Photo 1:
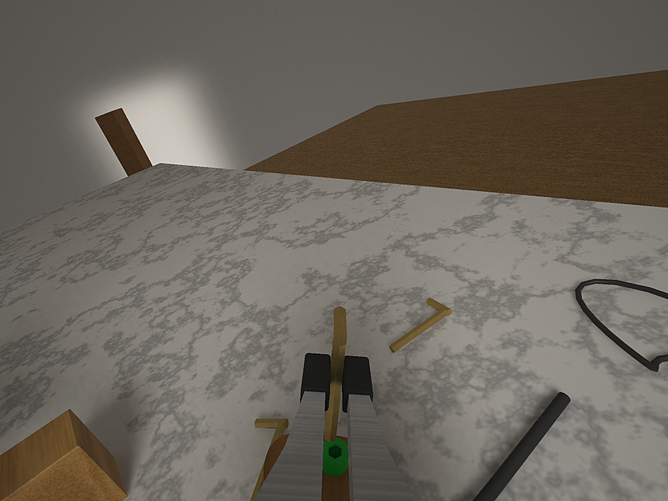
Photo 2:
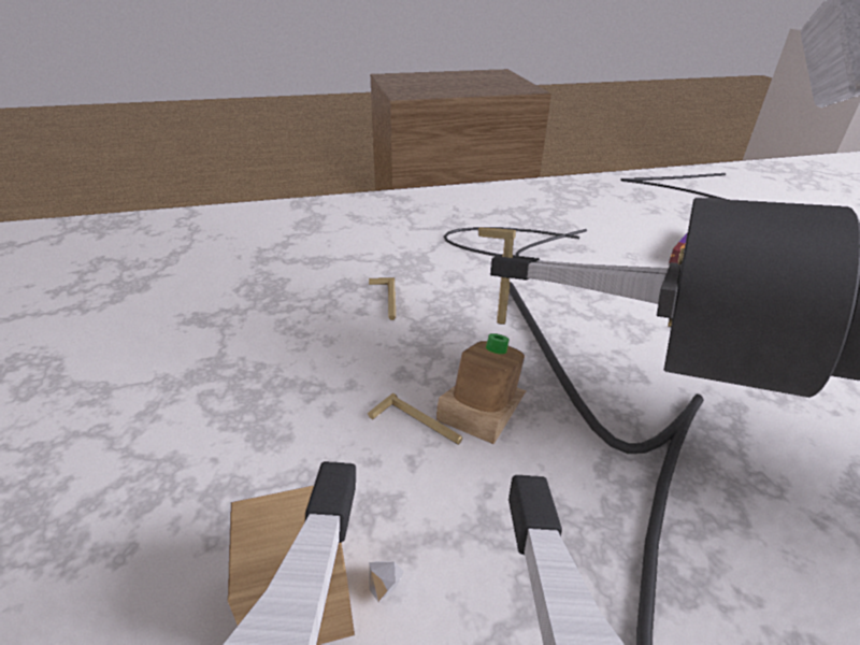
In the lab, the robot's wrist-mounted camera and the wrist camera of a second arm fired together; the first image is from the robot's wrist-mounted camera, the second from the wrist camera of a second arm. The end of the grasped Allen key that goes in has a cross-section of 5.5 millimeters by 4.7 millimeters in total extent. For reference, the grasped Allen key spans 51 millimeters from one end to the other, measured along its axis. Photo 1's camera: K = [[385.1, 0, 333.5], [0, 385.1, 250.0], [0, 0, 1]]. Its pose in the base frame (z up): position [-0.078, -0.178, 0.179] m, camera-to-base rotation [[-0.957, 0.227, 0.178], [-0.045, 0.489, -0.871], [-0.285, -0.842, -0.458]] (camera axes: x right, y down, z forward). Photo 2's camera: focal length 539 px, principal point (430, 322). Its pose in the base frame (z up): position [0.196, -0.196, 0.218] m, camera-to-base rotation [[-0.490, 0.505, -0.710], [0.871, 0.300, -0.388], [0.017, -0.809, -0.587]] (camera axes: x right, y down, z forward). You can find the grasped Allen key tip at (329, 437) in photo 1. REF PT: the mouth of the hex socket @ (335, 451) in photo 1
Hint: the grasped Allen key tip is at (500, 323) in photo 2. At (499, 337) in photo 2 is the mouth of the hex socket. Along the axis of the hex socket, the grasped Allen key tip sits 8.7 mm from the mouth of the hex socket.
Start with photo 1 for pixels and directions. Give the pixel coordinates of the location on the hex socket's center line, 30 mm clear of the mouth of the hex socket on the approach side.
(338, 402)
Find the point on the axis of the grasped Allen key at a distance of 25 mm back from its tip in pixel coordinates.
(334, 388)
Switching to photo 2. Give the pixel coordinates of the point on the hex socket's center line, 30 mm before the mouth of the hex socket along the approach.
(511, 286)
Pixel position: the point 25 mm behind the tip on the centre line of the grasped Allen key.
(505, 278)
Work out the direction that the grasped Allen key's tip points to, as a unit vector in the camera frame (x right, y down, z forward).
[-0.06, 0.97, 0.24]
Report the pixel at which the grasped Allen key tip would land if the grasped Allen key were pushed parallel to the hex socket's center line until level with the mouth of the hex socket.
(497, 338)
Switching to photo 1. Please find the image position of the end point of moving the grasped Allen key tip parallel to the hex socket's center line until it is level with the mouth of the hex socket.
(329, 450)
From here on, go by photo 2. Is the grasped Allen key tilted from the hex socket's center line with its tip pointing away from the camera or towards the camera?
towards
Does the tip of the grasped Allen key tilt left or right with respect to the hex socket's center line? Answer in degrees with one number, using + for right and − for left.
7
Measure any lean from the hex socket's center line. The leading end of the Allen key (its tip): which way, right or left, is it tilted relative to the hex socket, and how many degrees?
Right, 7°
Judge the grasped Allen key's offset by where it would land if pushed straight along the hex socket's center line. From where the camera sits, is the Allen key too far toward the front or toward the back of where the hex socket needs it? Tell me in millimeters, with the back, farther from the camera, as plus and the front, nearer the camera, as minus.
-2.4 mm
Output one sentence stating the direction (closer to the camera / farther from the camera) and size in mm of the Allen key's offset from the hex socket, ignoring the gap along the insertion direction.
The Allen key is 2.4 mm closer to the camera.
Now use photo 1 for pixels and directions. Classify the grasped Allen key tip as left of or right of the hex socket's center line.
left
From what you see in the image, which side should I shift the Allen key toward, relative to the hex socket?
The right
